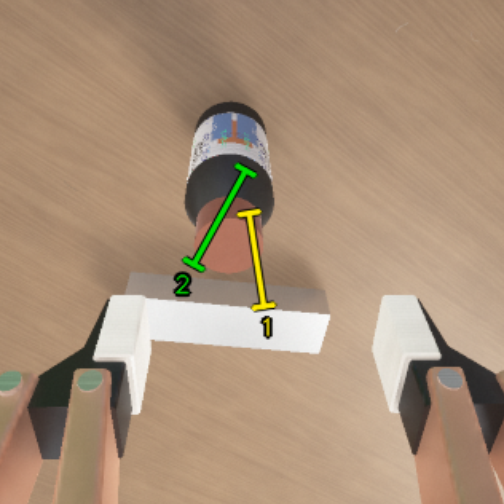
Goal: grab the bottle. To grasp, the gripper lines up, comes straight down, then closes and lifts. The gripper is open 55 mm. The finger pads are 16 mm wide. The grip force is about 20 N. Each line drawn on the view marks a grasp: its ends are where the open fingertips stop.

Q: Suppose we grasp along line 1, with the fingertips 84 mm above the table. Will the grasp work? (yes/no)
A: no
